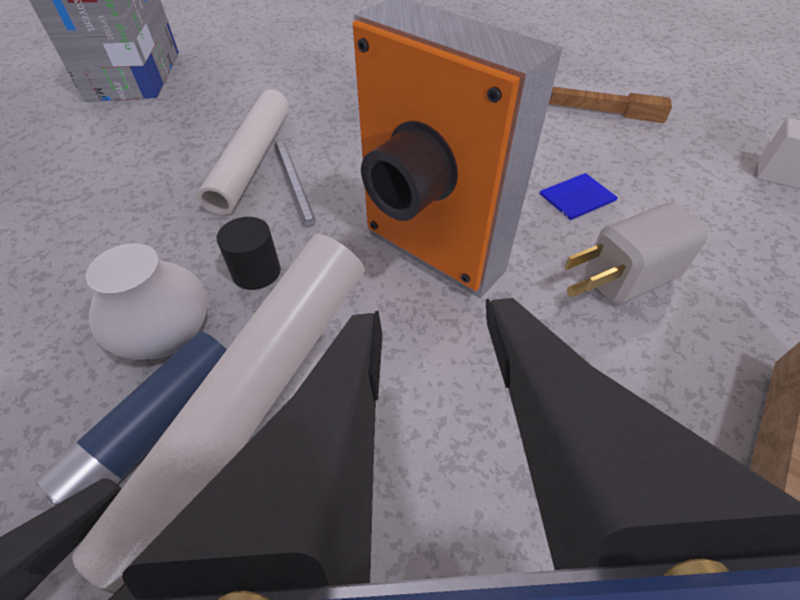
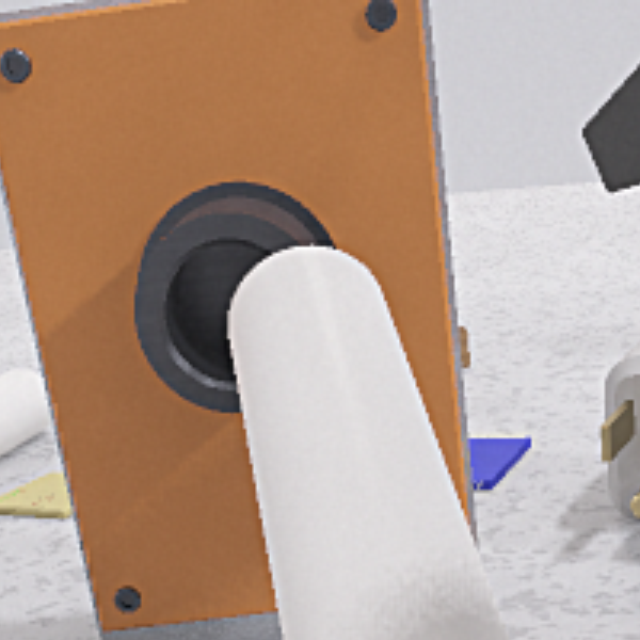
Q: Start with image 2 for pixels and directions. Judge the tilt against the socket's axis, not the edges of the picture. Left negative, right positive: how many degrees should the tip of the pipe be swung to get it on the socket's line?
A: 9°
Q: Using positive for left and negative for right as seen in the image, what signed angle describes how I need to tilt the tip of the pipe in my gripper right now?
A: -9°
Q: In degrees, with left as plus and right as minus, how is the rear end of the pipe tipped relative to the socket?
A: -9°
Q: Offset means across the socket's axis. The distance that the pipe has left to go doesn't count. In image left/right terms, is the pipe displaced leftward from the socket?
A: No
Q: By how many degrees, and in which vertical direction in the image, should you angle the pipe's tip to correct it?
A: 15° down
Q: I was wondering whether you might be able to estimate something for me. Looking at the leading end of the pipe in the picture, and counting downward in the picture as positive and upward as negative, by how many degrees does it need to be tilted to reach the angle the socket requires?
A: +15°
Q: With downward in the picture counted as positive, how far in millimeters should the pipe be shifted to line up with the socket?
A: +5.7 mm
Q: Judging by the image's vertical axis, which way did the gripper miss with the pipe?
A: Up
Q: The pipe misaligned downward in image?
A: No
